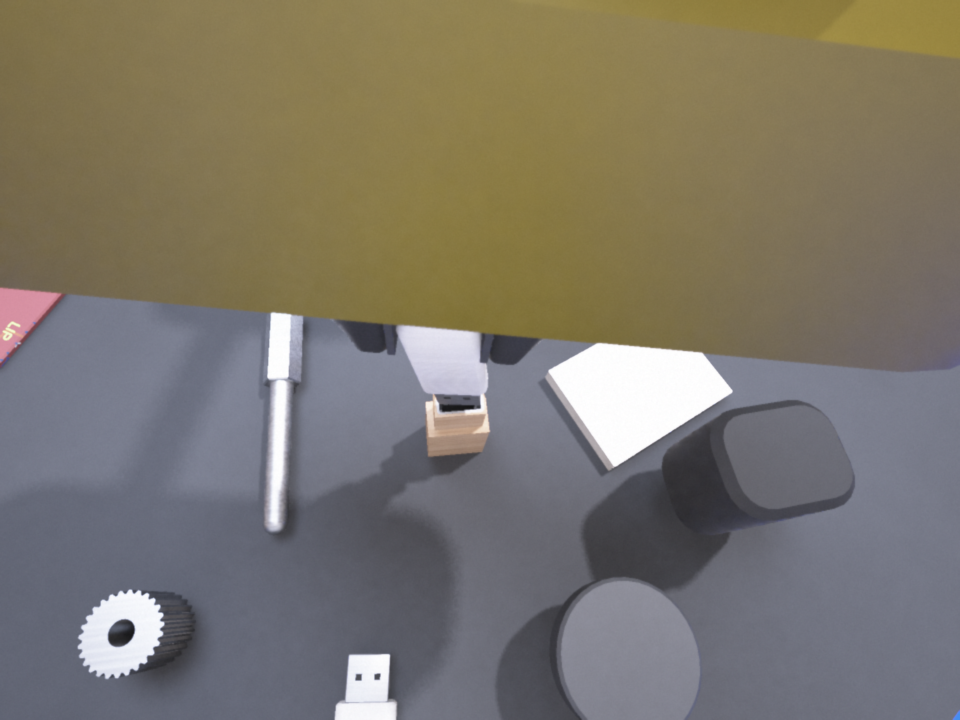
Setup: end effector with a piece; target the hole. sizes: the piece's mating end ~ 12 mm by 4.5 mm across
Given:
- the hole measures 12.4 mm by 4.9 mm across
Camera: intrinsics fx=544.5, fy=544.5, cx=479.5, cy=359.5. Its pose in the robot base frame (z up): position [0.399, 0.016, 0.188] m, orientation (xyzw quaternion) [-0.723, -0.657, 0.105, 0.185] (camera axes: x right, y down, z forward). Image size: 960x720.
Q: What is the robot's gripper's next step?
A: Swing the piece's top 8° right and 3° farther from the camera, pivoting on its tip. Turn it 10° counterclockwise, as seen from its top. Move the piece 0.8 mm farther from the camera. Then push it straight in.

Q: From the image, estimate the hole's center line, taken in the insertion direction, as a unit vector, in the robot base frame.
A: [0.00, 0.00, -1.00]

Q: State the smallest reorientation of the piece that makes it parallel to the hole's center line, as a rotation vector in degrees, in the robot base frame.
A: [-9, 0, 0]

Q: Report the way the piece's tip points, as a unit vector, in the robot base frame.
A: [-0.01, 0.15, -0.99]

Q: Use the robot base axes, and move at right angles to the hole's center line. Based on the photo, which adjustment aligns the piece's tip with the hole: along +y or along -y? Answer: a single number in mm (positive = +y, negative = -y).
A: +0.6

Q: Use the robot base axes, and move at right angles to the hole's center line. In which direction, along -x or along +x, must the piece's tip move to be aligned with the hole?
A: -x

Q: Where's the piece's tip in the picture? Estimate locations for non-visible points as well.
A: [459, 397]

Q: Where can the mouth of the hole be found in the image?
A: [459, 403]

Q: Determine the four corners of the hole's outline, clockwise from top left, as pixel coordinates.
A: [437, 396], [479, 393], [481, 409], [439, 412]

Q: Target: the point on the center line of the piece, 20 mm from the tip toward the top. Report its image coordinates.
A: [451, 370]

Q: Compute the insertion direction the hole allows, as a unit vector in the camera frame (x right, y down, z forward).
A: [-0.09, 0.41, 0.91]

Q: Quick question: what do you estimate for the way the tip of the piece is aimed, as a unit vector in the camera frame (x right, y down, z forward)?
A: [0.06, 0.39, 0.92]

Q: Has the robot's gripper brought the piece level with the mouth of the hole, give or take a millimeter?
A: no

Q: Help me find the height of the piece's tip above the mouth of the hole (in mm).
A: 7.1

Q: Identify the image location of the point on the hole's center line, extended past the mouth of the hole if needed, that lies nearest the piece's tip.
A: [461, 394]

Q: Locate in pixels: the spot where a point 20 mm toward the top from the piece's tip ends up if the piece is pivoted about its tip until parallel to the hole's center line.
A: [464, 369]

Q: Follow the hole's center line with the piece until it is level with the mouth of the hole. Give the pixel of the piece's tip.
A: [458, 405]
